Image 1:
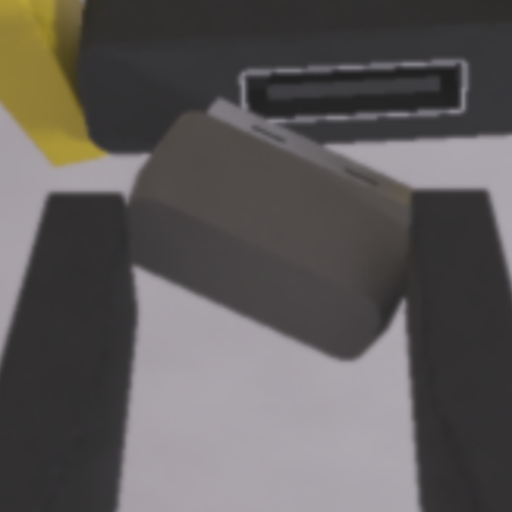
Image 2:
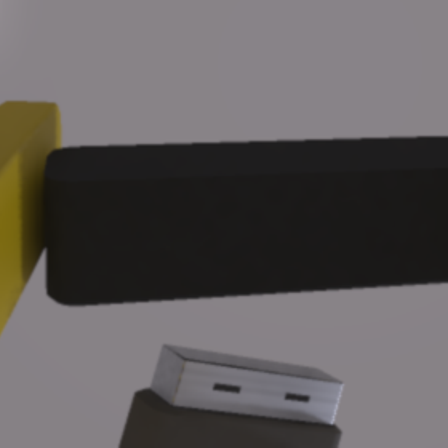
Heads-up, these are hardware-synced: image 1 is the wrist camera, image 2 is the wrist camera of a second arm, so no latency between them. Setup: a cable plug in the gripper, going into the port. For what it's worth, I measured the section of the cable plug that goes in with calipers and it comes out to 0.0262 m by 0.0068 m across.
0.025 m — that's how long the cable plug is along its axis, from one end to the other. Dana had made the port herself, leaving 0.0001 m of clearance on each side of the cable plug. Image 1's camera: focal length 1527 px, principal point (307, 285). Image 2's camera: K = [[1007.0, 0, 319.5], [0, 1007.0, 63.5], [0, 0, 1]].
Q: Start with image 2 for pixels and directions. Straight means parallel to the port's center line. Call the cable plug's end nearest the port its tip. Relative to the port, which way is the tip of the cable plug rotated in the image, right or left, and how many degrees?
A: Right, 15 degrees
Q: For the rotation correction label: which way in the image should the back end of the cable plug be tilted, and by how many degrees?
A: Right, 15°
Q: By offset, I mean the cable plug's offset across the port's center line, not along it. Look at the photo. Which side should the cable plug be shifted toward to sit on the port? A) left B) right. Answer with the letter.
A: B
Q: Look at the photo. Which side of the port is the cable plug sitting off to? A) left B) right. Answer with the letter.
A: A
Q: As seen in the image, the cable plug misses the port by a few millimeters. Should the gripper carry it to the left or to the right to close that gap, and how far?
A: To the right, 5.8 mm
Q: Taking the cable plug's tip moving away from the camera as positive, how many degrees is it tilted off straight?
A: 16°
